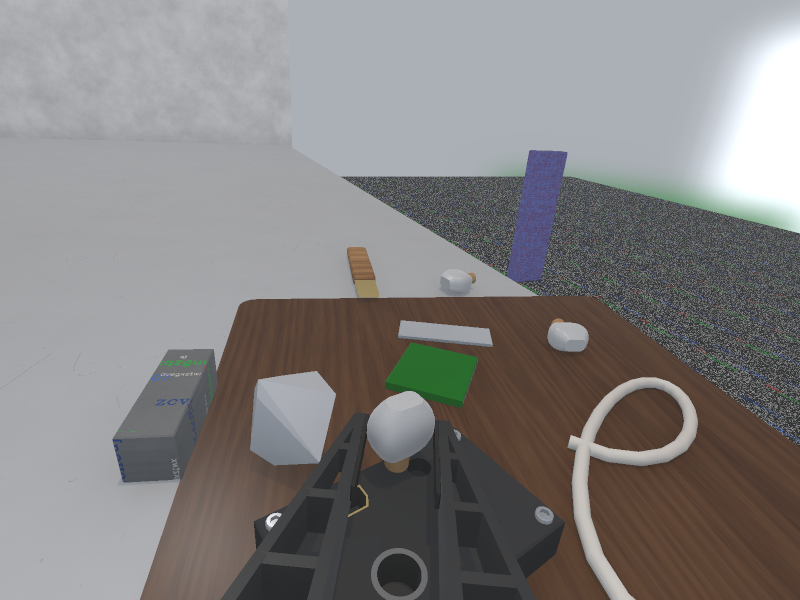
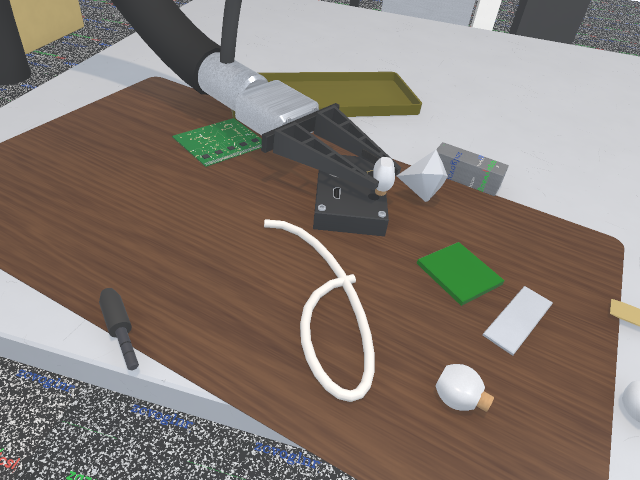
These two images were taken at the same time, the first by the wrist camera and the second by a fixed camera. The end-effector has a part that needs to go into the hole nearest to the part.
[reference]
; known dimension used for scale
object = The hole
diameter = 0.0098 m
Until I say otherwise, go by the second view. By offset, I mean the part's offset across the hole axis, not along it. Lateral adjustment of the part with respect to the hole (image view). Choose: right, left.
Left
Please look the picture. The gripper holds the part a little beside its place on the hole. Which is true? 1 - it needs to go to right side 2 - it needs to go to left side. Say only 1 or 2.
2
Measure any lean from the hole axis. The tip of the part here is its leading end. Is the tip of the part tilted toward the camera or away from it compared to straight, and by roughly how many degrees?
Away from the camera, 2°
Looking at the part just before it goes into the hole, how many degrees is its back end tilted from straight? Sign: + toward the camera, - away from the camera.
+2°
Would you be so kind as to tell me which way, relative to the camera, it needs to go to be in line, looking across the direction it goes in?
Toward the camera
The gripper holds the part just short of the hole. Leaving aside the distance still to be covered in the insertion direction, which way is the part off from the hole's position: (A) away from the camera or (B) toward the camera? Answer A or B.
A
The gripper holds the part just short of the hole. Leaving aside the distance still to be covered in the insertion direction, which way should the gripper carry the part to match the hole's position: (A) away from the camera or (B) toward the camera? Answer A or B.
B
